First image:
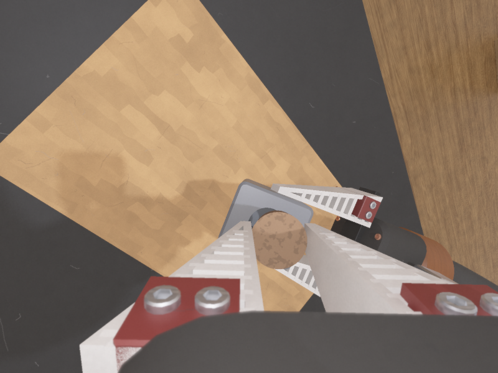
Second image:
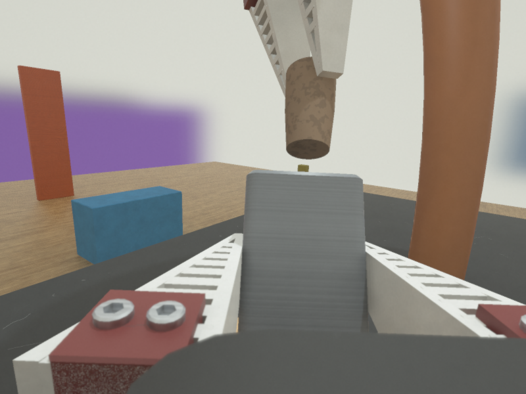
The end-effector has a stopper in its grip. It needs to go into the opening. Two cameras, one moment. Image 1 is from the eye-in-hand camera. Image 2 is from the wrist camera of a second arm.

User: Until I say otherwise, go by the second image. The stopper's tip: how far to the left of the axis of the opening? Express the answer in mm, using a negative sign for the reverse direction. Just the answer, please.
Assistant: -4
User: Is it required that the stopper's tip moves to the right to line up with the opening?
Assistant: no
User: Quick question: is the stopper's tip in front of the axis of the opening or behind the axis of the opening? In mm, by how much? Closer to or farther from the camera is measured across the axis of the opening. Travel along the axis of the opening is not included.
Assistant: 2 mm in front
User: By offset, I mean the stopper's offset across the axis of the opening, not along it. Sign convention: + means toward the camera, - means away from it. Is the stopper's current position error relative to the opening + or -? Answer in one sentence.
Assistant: The error is +.
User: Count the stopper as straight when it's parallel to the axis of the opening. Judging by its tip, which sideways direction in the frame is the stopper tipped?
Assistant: Left
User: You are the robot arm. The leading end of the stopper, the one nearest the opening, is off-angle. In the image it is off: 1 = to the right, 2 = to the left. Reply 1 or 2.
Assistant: 2
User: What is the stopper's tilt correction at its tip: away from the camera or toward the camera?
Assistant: The tip needs 4.6° away from the camera.
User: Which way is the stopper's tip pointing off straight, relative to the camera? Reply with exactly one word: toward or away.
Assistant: toward
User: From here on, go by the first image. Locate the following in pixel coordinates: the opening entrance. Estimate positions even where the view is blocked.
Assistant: (266, 226)
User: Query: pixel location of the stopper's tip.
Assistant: (275, 228)
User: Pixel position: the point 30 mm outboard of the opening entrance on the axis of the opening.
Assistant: (269, 238)
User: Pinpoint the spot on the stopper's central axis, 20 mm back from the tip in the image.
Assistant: (276, 233)
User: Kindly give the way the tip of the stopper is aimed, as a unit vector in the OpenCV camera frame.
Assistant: [0.06, 0.00, 1.00]
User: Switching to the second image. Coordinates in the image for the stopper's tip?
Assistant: (307, 150)
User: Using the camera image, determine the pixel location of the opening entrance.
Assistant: (297, 188)
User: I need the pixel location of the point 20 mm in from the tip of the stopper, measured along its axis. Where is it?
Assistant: (309, 109)
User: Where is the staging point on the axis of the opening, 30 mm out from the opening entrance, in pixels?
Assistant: (298, 124)
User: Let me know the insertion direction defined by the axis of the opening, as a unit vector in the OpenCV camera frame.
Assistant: [-0.04, 0.97, -0.23]
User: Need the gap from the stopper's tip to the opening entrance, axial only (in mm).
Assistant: 17
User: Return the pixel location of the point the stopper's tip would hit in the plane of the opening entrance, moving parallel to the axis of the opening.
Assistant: (307, 187)
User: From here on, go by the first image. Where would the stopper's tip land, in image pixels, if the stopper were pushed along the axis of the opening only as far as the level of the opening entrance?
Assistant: (273, 222)
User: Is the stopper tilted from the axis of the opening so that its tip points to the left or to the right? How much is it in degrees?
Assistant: 2.9 degrees right
